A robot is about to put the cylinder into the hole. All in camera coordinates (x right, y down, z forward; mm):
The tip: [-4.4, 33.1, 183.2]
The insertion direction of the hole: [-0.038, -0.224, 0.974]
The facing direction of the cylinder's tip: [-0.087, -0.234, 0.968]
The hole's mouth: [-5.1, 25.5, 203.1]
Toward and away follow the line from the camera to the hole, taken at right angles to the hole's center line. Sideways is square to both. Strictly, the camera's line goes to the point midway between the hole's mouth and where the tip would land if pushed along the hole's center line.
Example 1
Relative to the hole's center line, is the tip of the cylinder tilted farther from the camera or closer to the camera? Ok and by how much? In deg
1 degree closer
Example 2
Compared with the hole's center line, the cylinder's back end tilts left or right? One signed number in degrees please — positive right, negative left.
3
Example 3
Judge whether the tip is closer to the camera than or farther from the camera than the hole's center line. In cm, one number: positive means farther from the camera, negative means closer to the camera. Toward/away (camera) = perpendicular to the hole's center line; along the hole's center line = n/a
0.3
